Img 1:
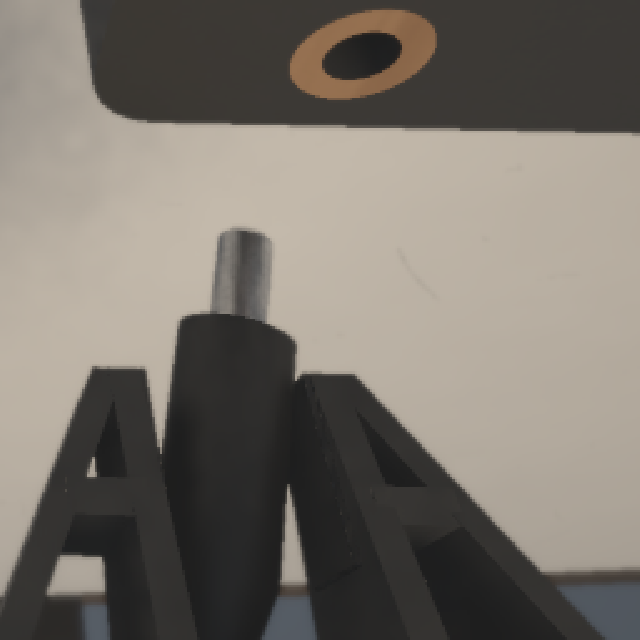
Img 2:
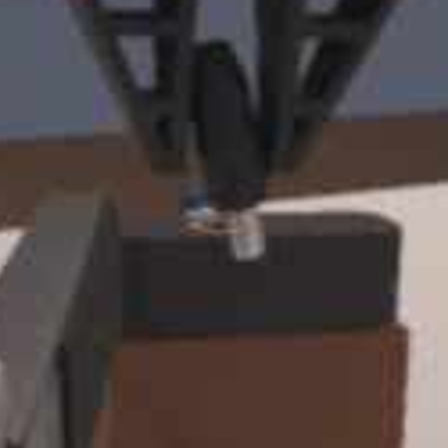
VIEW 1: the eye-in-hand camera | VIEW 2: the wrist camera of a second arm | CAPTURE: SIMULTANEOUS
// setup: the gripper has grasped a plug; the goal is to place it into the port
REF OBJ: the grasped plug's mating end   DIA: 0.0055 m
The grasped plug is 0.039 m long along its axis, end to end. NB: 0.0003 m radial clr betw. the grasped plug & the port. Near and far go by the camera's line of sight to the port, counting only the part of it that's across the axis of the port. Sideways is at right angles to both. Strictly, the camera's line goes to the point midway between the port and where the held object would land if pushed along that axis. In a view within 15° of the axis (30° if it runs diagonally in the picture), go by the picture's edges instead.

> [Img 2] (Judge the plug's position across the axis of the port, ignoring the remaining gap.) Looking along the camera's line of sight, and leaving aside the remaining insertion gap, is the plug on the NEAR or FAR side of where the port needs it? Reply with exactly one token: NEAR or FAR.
NEAR
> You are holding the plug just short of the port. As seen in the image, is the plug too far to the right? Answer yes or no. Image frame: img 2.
Yes
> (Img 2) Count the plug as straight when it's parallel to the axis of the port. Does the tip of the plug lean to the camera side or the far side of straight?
It leans to the far side, by 13°.
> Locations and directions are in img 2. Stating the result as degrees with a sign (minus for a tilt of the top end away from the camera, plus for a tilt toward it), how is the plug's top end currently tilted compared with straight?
+13°
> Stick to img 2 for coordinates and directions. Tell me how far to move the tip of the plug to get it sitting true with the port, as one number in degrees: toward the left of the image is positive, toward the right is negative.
12°
